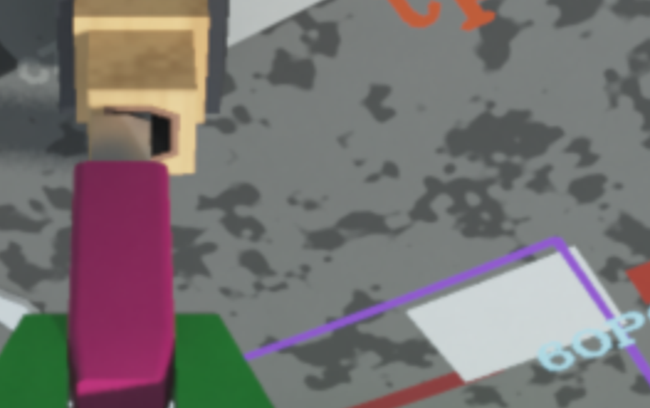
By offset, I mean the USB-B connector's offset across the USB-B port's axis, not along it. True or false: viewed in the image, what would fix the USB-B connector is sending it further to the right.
True
